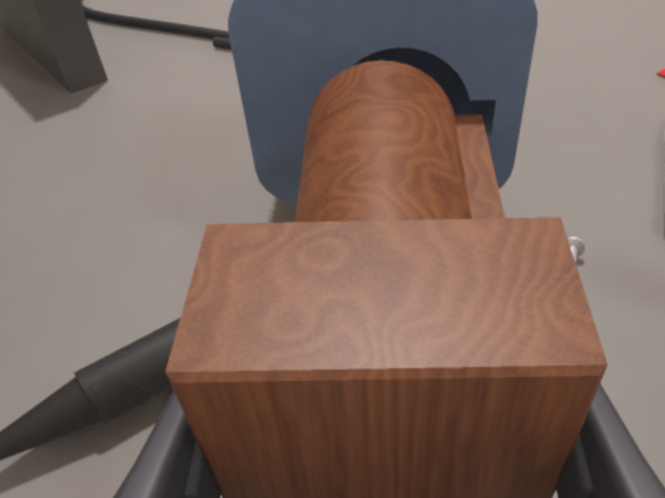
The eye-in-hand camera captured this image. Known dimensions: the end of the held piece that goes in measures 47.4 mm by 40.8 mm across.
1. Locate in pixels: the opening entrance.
x=399, y=120
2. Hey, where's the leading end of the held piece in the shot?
x=381, y=135
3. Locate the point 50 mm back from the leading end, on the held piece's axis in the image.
x=383, y=254
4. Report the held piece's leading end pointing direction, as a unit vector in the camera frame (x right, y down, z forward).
[0.00, -0.76, 0.65]
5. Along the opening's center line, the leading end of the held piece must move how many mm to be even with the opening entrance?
11.4 mm
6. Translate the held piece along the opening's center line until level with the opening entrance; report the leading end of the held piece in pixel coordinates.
x=381, y=114
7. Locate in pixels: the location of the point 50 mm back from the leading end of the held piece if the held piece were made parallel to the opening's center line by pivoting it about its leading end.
x=383, y=254
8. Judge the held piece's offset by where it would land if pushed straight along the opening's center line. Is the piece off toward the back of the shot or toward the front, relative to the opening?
Toward the front
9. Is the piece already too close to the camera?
Yes
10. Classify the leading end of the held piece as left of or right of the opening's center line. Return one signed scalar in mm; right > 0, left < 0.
-5.2
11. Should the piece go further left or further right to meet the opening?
right
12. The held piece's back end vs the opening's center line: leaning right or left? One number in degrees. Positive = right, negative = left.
0
